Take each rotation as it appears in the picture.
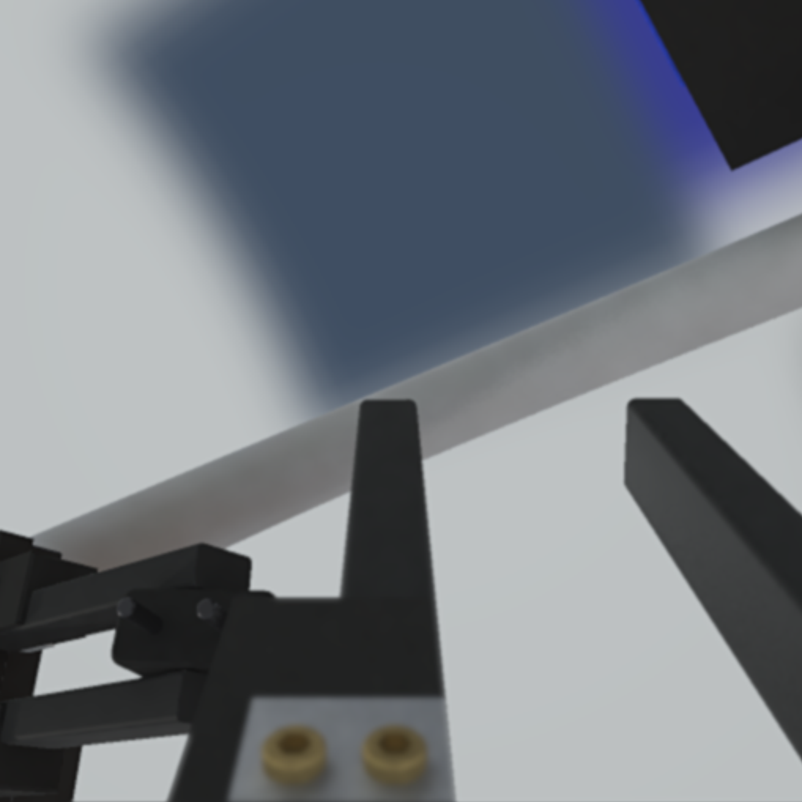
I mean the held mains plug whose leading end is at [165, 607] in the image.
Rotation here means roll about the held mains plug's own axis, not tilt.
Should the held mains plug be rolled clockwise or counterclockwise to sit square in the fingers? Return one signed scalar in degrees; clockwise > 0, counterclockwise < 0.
-2
